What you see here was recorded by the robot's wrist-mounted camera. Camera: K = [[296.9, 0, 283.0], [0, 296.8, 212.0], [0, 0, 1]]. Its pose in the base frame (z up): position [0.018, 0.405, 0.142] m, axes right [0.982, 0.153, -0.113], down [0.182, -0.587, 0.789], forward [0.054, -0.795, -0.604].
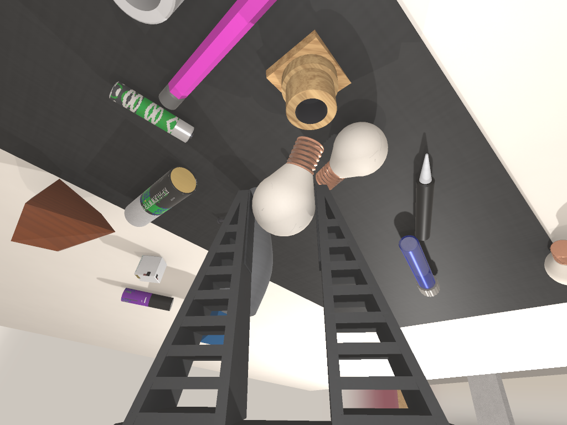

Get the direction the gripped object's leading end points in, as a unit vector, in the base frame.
[0.23, 0.51, -0.83]

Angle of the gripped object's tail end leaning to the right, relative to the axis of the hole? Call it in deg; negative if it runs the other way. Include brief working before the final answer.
Leading end at [310, 143]
30 mm back along its center line: [284, 202]
If it were straight, that would be at [314, 198]
The difference has a component of 30.9 px to the left
At about 2.32 px/mm, that's 30.9 / 2.32 = 13.3 mm
Its tail end leans asin(13.3 / 30) = 26° that way, so its leading end points to the right
Answer: -26

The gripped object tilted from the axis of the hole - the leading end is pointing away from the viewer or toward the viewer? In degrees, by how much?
20 degrees toward

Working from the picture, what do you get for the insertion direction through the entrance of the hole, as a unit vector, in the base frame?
[-0.13, 0.11, -0.99]

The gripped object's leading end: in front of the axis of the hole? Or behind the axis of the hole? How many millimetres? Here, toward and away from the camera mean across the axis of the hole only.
9.7 mm behind

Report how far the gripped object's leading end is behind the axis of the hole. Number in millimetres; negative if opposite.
9.7

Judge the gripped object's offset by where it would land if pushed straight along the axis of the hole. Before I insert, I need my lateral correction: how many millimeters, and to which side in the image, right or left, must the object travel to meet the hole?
1.2 mm, right

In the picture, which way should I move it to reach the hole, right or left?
right

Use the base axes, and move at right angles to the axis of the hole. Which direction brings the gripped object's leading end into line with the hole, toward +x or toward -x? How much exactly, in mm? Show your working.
Move to the right ≈ 1.2 mm, along [0.96, 0.28, -0.10]
Move away from the viewer ≈ -9.7 mm, along [0.26, -0.95, -0.14]
x: 1.2 × 0.96 + -9.7 × 0.26 = -1.4 mm
Answer: 1.4 mm -x
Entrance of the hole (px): [311, 111]
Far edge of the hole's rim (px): [312, 123]
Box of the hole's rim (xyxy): [295, 98, 327, 124]
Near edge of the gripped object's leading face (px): [308, 136]
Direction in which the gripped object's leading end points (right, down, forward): [0.40, -0.91, 0.10]
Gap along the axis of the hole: 9.9 mm
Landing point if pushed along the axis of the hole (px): [309, 128]
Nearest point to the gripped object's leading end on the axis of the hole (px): [312, 127]
